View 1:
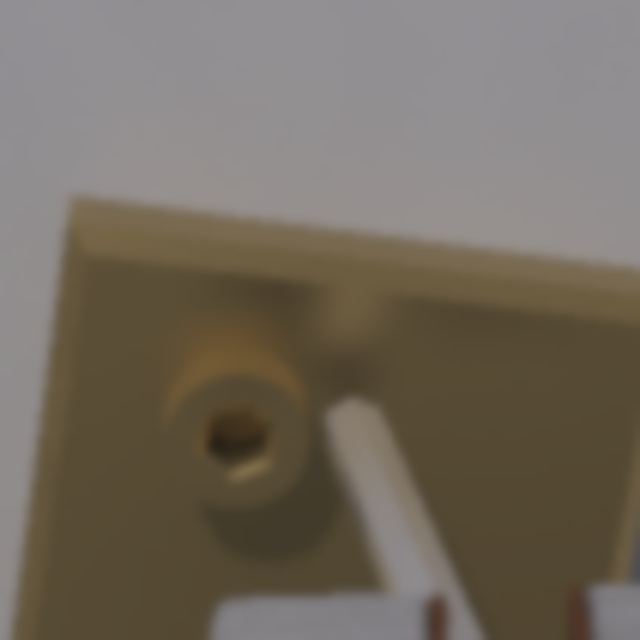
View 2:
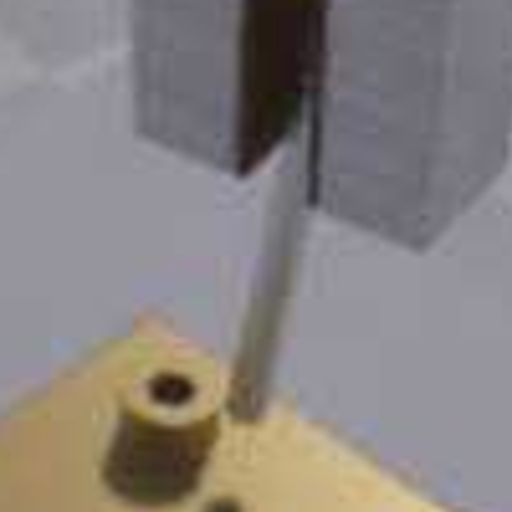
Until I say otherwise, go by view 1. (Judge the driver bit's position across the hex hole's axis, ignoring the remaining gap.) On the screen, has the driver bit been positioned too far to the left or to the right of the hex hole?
It has been positioned too far to the right.

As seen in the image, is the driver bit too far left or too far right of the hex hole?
Too far right

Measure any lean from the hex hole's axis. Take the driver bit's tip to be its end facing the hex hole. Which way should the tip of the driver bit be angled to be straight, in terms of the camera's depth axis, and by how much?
Away from the camera, 3°

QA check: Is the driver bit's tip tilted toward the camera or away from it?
The tip is tilted 3° toward the camera.

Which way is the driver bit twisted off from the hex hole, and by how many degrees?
Counterclockwise, 10°

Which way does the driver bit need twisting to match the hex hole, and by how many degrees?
Clockwise, 10°

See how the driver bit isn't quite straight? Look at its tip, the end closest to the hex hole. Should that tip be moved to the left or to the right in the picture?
Right
